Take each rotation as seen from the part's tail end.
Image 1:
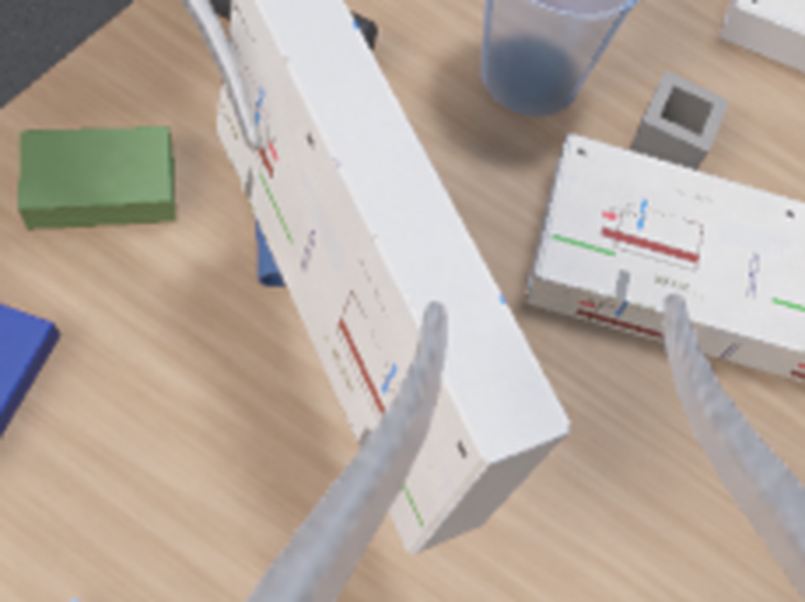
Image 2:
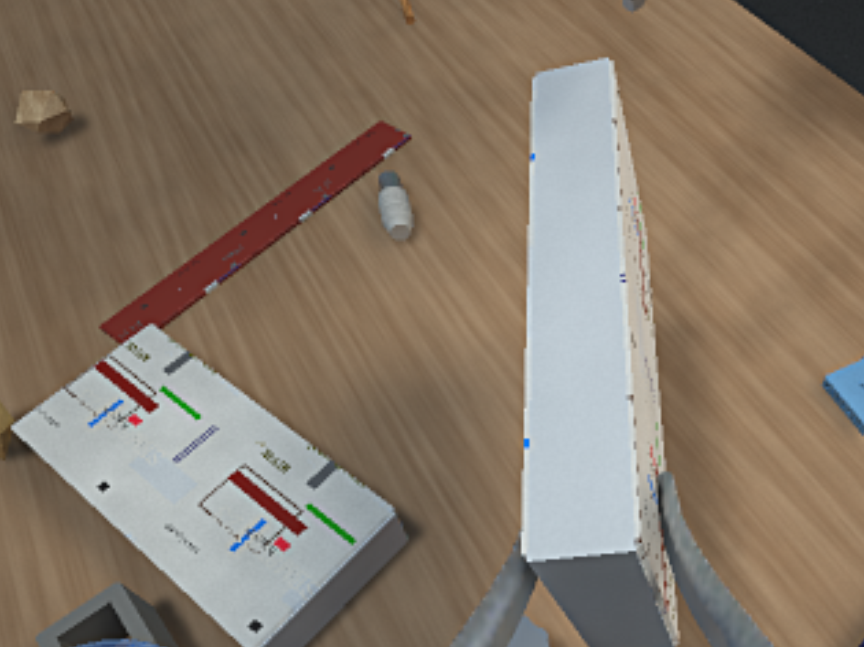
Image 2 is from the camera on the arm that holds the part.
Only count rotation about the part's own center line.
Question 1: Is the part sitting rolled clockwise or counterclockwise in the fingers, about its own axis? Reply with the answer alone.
Counterclockwise
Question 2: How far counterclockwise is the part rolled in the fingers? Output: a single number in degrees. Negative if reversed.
10
